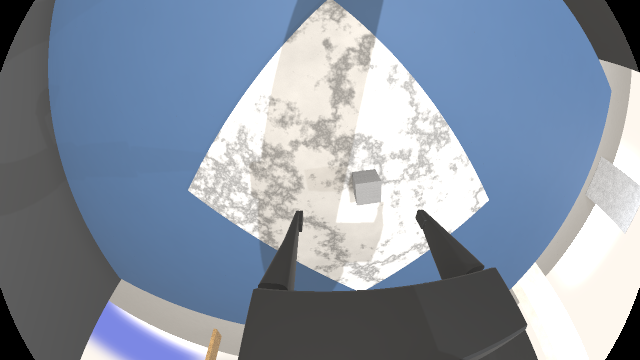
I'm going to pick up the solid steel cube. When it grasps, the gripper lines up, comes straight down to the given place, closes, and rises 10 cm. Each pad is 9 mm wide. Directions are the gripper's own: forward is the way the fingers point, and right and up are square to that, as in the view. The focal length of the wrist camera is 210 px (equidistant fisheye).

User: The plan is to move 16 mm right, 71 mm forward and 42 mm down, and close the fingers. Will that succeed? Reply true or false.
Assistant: false
